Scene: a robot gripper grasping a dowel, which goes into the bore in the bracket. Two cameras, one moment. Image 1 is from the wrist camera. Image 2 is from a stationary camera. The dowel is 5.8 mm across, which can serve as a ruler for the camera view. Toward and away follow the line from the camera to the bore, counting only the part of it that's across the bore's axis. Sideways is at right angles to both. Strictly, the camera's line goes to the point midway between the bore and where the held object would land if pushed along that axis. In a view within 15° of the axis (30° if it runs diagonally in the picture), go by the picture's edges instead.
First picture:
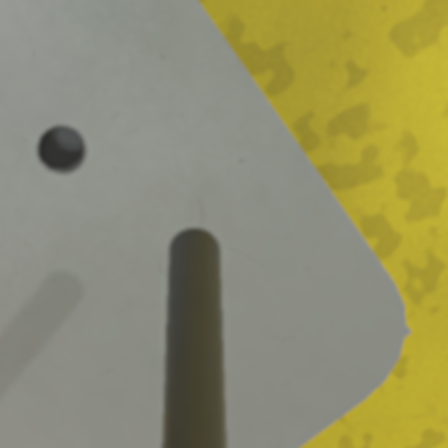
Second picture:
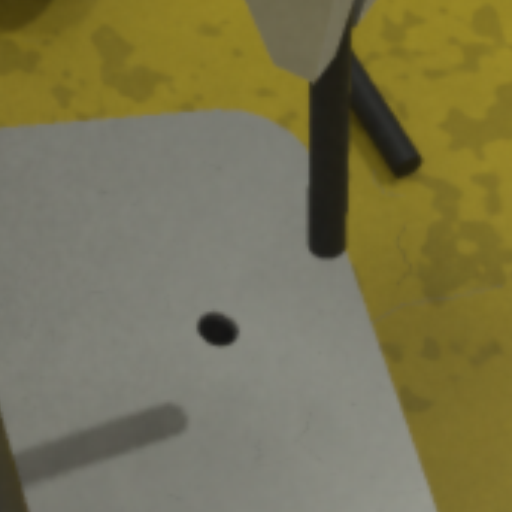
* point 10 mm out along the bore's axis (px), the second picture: [232, 291]
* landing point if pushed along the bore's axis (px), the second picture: [275, 365]
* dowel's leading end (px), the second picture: [327, 243]
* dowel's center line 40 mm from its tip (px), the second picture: [330, 77]
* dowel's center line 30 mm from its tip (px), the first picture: [194, 405]
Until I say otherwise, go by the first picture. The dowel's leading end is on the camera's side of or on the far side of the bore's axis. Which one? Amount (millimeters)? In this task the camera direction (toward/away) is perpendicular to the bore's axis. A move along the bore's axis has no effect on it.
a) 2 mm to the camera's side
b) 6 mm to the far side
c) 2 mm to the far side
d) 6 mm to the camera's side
b
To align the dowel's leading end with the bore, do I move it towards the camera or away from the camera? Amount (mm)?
towards, 6 mm
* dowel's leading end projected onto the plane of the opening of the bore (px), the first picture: [141, 160]
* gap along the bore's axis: 32 mm
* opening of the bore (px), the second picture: [217, 328]
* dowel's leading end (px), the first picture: [194, 251]
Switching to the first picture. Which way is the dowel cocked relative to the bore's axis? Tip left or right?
right
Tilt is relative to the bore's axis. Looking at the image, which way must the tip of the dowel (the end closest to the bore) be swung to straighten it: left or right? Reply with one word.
left
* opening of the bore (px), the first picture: [61, 150]
